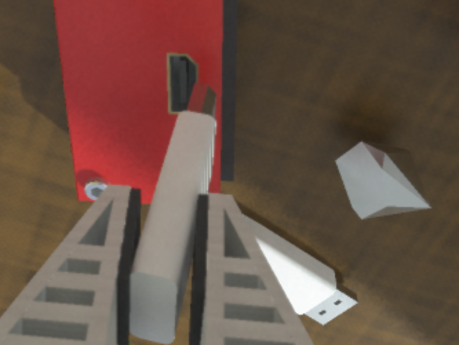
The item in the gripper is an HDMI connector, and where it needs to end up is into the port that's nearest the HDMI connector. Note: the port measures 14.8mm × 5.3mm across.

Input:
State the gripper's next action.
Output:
Swing the HDMI connector's back end 9° right, pivoting on its tip. Roll it 4° counterclockwise, as seen from its back end. Shift the HDMI connector 4.7 mm left and 1.7 mm to the near side. Then slide it straight in.

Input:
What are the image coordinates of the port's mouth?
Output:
(183, 84)

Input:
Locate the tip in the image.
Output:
(204, 110)

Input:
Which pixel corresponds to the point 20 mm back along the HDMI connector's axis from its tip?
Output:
(183, 187)

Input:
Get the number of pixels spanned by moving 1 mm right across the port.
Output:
4.8

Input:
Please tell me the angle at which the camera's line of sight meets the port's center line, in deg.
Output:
40

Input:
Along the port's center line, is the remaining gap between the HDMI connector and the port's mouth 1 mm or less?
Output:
No

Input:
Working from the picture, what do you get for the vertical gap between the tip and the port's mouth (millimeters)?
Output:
5.3

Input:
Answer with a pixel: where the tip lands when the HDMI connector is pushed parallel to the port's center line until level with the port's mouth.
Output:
(205, 92)

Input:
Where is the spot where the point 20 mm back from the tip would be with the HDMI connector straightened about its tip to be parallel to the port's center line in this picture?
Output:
(200, 188)
